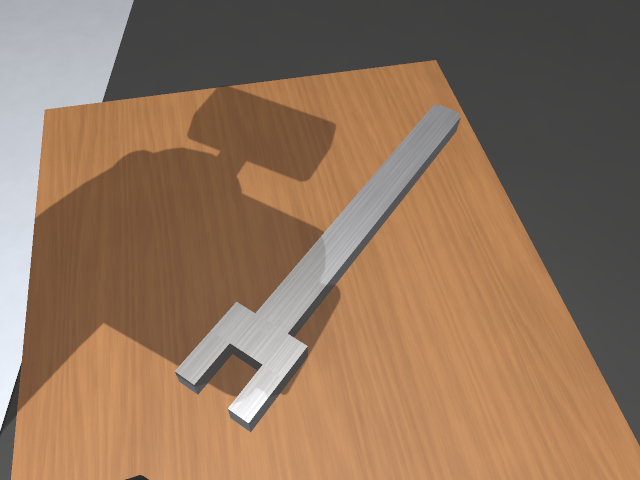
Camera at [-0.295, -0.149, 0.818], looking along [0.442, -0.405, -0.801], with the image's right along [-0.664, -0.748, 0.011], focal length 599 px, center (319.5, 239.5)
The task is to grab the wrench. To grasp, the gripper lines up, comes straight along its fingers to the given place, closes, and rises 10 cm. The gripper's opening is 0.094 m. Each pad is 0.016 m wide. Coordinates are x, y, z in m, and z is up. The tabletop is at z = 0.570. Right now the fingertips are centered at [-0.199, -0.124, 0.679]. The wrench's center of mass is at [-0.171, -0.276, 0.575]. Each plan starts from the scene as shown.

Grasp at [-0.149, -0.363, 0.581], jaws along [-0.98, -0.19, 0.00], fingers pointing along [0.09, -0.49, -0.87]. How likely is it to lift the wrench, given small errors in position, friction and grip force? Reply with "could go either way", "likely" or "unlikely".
could go either way

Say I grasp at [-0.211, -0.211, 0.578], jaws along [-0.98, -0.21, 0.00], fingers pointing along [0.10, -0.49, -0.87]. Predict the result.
It swings in the fingers, since they grip too far from its center of mass.
